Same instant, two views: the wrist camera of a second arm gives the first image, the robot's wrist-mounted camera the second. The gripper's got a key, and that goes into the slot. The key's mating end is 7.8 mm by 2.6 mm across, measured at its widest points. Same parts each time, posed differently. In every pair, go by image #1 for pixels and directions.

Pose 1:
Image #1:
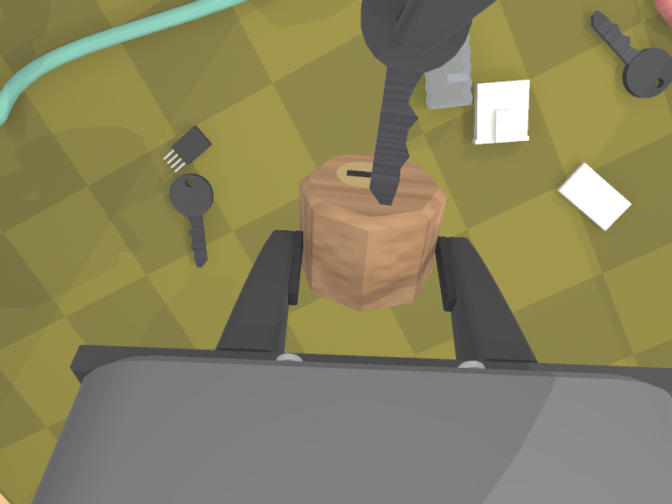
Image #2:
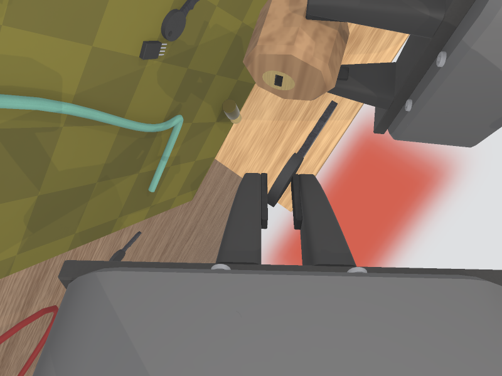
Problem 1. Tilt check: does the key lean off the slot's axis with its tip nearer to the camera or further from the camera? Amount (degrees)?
16 deg nearer
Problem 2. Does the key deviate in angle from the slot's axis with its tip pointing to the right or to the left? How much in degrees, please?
2 deg left

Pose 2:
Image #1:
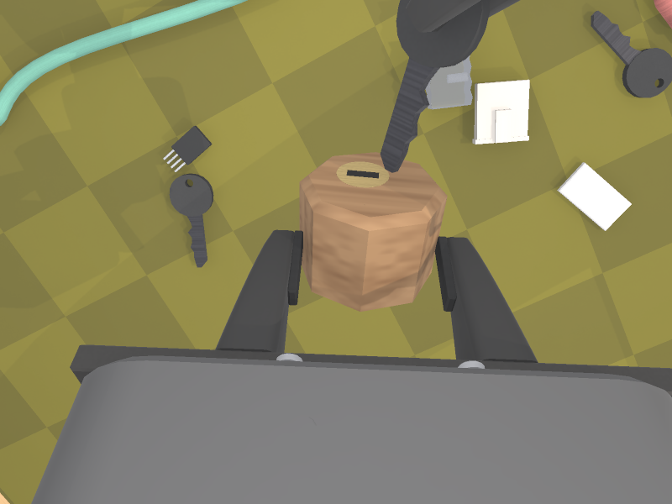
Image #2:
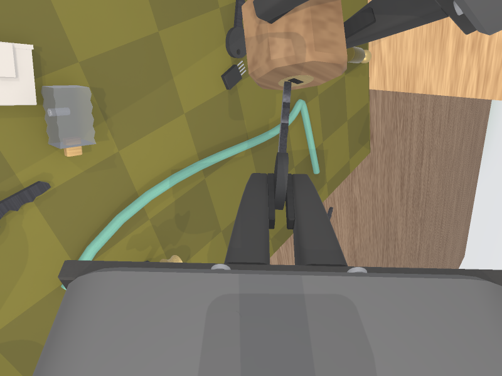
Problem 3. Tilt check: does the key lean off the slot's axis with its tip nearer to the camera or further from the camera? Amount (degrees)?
6 deg nearer
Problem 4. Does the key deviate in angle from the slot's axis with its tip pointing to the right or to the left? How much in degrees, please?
10 deg left

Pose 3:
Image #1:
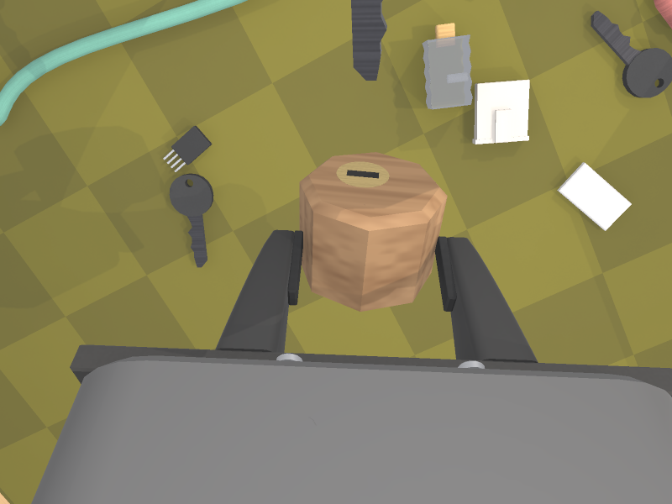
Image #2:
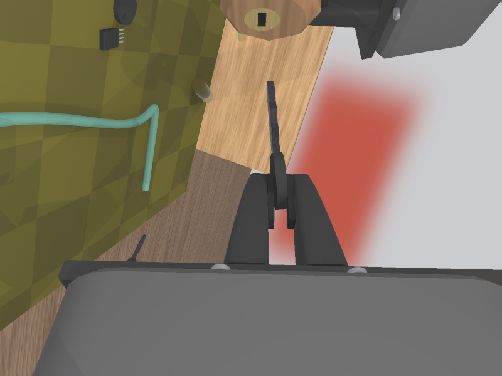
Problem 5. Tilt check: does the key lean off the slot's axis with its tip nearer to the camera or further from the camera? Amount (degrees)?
5 deg further
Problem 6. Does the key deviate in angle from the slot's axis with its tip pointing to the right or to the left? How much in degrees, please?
5 deg right

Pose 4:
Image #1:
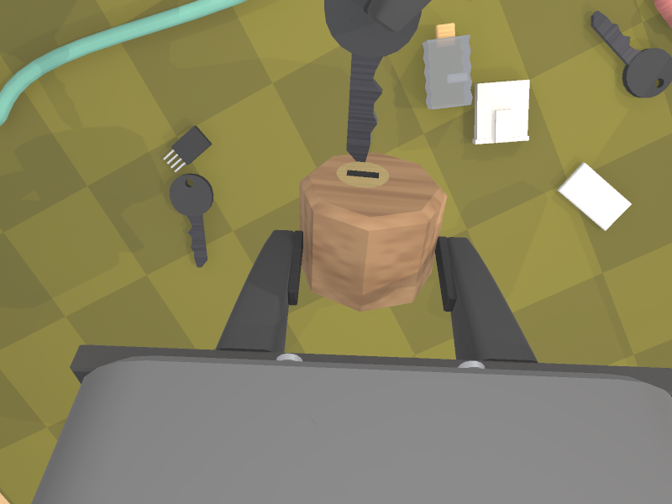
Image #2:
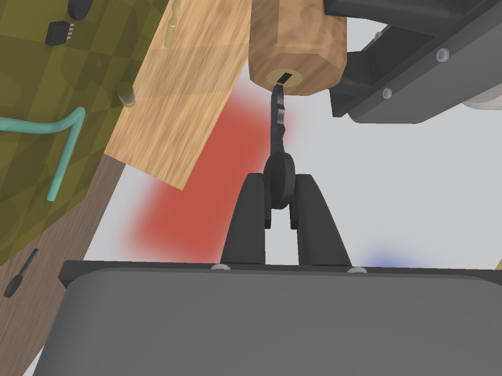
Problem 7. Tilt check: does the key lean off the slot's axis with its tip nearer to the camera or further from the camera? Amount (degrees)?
2 deg further
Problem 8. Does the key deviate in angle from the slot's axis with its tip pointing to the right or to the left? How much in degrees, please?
0 deg

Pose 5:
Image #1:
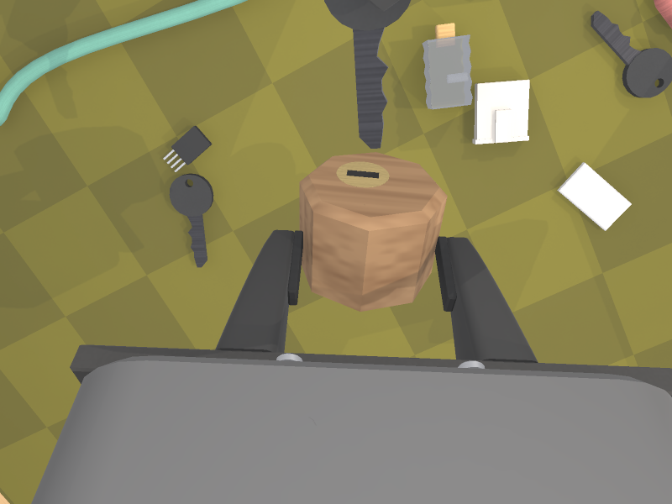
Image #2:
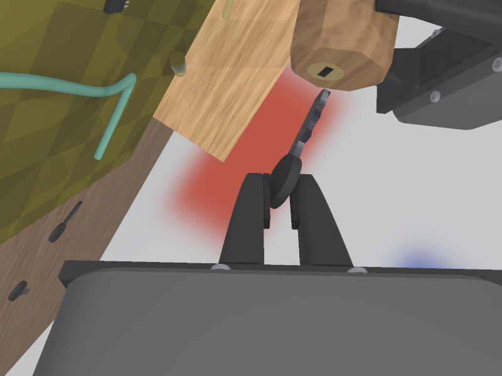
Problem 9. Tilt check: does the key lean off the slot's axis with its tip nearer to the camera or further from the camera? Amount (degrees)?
13 deg nearer
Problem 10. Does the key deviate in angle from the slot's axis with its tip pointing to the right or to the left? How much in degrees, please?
8 deg right

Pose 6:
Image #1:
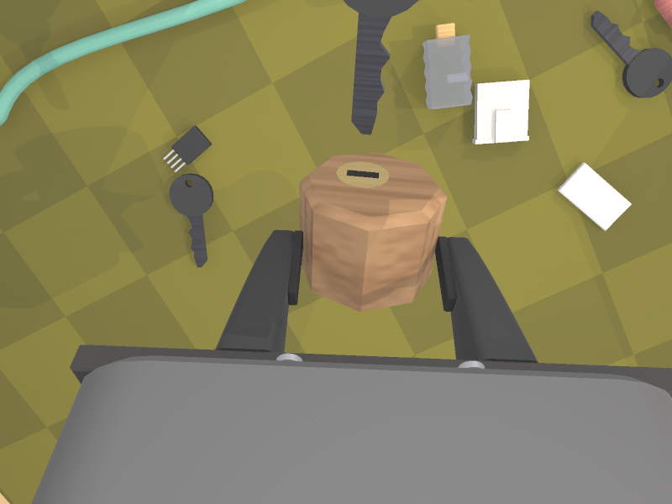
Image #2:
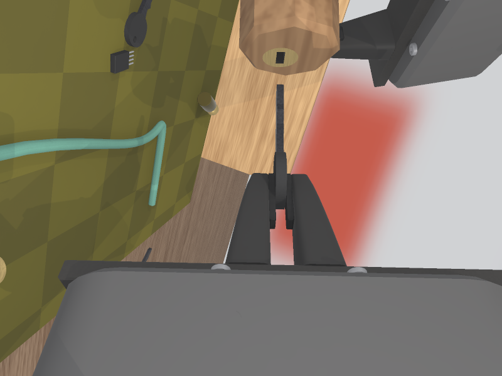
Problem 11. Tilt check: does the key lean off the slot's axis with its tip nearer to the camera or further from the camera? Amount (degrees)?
0 deg
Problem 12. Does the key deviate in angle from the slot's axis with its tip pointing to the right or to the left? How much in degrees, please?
0 deg
